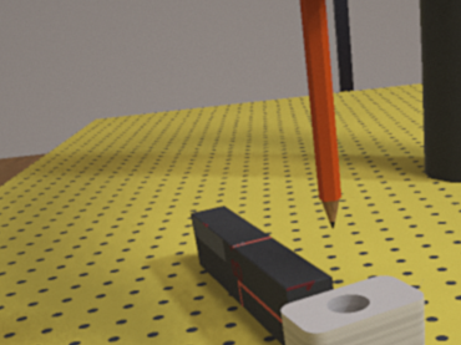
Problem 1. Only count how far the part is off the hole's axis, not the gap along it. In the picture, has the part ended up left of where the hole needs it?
Yes

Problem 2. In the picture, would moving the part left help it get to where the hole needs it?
No

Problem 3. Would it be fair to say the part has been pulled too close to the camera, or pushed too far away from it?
pulled
